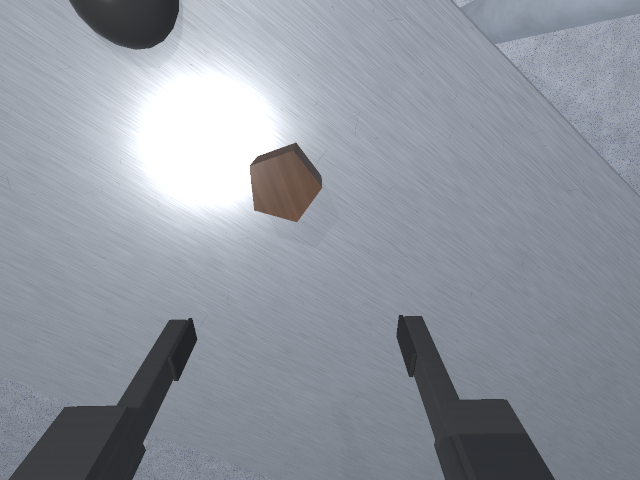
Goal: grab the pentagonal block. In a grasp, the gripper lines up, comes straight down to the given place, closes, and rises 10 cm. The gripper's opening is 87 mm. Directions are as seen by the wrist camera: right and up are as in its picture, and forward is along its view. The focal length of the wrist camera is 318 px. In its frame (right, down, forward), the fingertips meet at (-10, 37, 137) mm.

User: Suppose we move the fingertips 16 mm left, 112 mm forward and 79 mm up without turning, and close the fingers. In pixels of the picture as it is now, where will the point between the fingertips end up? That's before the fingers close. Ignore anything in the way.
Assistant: (286, 186)

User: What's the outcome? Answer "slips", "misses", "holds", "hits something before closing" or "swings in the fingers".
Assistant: holds

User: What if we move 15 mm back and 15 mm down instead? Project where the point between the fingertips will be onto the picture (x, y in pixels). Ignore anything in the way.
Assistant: (293, 377)

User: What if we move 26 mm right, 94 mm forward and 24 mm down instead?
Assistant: (342, 324)

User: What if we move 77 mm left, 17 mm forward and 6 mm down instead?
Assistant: (141, 330)
